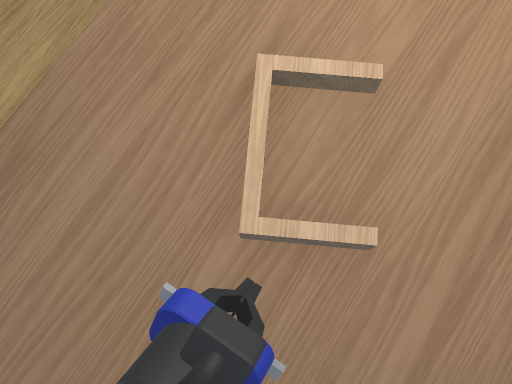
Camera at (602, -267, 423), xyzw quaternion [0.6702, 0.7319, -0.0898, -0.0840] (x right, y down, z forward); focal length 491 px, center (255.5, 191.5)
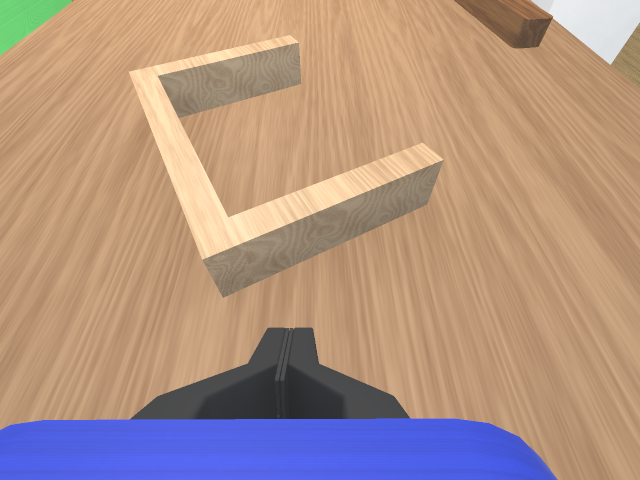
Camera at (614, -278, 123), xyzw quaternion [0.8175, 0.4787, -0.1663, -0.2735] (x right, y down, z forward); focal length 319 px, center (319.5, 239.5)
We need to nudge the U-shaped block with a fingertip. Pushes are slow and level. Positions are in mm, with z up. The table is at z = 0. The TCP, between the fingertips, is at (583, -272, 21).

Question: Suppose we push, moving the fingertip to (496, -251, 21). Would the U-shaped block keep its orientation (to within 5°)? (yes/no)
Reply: yes

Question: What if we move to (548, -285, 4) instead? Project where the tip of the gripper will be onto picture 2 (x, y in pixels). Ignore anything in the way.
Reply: (229, 312)

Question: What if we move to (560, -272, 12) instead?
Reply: (266, 315)

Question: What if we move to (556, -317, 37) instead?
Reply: (97, 338)
